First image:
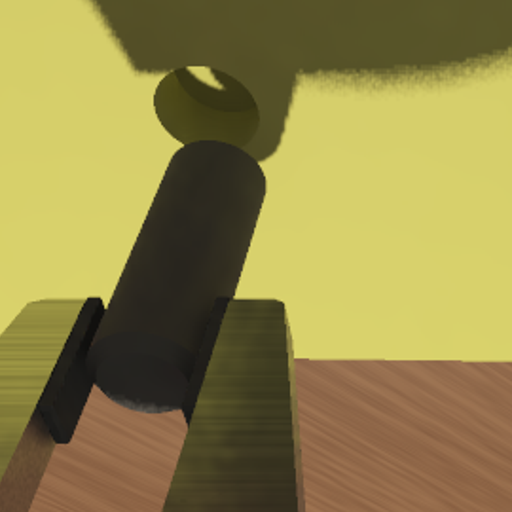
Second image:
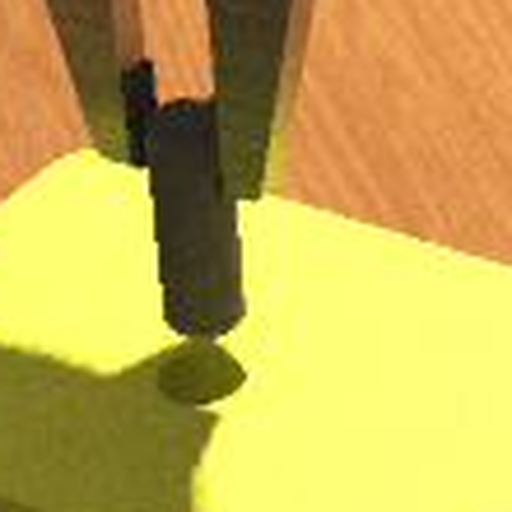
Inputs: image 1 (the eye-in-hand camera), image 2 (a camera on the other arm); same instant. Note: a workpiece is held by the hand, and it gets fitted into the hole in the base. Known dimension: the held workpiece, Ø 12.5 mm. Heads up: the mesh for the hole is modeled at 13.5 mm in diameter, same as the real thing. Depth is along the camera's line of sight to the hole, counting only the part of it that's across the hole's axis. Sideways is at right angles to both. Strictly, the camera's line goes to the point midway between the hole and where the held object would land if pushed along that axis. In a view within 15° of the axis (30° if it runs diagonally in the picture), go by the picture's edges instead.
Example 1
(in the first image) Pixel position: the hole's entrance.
(206, 111)

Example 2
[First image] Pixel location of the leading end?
(220, 173)

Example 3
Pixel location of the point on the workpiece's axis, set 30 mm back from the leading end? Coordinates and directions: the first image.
(159, 339)

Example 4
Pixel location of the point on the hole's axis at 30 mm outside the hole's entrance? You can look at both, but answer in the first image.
(143, 264)

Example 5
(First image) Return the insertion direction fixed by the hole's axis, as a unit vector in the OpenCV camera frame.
[0.00, -0.67, 0.74]

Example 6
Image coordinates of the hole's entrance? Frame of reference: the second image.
(201, 377)

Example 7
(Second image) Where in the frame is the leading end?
(205, 321)

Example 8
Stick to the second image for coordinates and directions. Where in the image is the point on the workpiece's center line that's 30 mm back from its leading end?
(189, 152)

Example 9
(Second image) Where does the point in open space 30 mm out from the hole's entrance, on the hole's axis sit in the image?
(184, 211)

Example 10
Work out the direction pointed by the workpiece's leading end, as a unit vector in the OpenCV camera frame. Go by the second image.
[-0.03, 0.82, 0.58]

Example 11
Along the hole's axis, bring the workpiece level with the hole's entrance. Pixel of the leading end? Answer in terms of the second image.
(208, 354)

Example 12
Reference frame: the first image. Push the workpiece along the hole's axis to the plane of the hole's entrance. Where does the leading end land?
(230, 144)

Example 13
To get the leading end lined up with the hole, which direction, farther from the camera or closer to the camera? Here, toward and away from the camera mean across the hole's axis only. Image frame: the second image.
Closer

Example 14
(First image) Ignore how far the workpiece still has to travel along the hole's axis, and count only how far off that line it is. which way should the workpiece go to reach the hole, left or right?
left

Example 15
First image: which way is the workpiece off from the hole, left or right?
right
